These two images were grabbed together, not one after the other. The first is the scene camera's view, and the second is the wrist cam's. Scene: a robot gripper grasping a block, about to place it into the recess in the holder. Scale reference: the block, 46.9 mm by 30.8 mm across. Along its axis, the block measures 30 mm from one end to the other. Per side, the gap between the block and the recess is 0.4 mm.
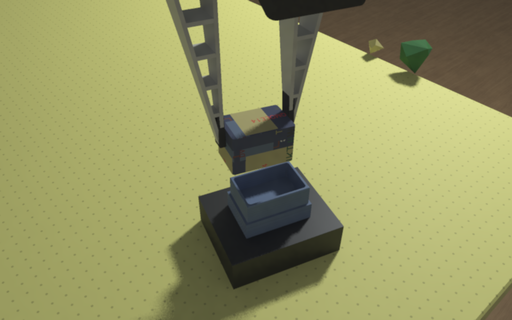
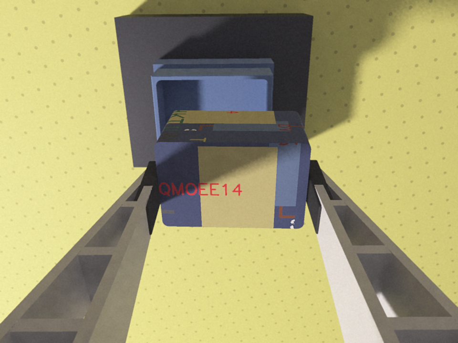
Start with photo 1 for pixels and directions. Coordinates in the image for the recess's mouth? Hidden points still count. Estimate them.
(269, 182)
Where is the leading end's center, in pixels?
(255, 155)
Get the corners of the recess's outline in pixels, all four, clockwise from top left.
(232, 178), (287, 162), (306, 186), (248, 205)
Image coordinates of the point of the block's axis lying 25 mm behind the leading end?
(255, 127)
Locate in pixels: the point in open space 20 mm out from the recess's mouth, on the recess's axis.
(269, 162)
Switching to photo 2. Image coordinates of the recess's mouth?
(213, 115)
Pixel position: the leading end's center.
(235, 149)
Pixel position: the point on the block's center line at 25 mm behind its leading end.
(232, 180)
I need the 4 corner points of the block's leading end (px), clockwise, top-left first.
(171, 110), (299, 111), (293, 184), (177, 183)
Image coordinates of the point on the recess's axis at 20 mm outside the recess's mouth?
(210, 130)
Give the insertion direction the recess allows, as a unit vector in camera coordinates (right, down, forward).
[0.00, -0.43, 0.90]
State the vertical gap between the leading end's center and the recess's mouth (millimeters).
25 mm
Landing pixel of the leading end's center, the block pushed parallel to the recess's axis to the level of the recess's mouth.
(234, 128)
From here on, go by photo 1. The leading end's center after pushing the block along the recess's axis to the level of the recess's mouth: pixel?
(255, 181)
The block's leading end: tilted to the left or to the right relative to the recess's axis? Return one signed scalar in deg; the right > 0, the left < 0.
-1
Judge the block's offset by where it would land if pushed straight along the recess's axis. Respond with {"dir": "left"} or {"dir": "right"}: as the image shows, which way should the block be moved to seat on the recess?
{"dir": "right"}
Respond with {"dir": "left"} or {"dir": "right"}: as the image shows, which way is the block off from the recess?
{"dir": "left"}
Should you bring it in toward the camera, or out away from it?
In toward the camera
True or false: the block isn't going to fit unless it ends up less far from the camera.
True
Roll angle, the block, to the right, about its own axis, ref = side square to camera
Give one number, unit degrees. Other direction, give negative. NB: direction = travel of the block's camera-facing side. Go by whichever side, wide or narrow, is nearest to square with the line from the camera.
25
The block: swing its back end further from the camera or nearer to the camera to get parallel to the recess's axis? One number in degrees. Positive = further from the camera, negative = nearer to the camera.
-3
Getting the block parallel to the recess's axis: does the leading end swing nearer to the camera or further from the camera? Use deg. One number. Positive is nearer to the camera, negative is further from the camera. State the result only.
-3
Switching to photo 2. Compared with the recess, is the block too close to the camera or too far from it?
Too far
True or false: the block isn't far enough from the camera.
False
